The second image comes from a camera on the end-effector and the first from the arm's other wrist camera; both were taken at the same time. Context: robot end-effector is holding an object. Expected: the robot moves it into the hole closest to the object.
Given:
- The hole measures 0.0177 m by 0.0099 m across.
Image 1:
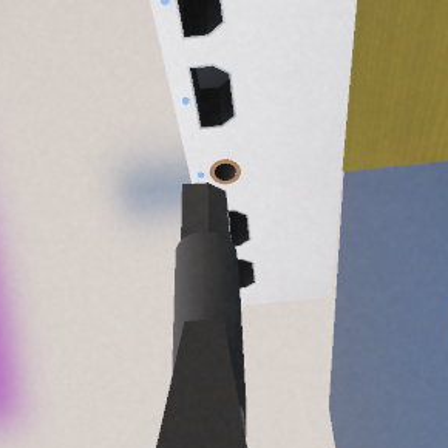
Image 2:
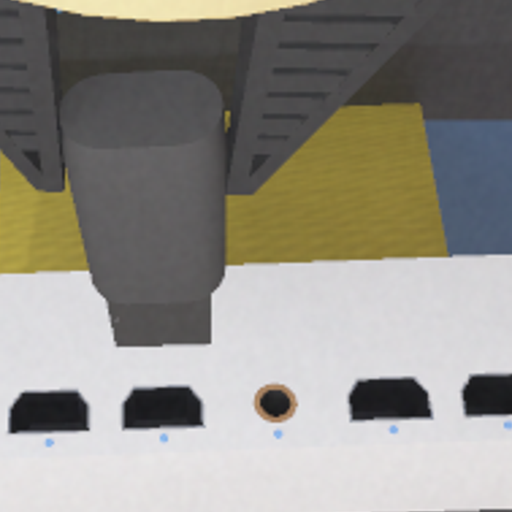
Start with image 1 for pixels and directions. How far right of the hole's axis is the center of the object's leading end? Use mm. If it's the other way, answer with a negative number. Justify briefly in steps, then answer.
Tip at [207, 212], hole at [213, 97]
Gap along the axis ≈ 42.0 mm
Pushed straight in, it lands at [203, 97]
Its miss has a component of 10.2 px left
Scale that way ≈ 3.7 px/mm
Offset = 10.2 / 3.7 = 2.8 mm
Answer: -2.8

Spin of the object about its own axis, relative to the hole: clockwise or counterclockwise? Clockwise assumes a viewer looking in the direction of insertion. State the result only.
Clockwise

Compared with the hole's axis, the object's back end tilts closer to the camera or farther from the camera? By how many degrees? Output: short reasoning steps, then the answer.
If it were straight, the object would be seen about 45° from end-on
It's seen about 42° from end-on
Its back end leans 45 - 42 = 3° closer to the camera, so its tip points farther from the camera
Answer: 3 degrees closer
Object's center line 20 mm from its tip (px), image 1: [208, 277]
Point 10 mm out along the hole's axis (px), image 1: [215, 122]
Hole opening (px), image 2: [162, 407]
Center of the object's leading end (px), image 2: [163, 323]
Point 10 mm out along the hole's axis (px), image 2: [162, 387]
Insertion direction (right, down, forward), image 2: [0.02, 0.37, 0.93]
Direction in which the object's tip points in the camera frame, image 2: [0.08, 0.36, 0.93]
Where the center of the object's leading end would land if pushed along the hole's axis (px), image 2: [161, 418]
